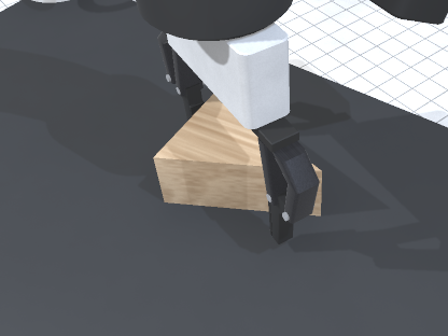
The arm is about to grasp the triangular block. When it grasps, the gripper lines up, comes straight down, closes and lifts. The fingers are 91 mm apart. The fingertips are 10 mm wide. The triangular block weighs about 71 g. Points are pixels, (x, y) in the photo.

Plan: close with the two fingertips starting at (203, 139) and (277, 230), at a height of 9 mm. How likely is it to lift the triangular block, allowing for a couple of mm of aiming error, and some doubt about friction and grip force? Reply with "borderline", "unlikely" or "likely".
borderline
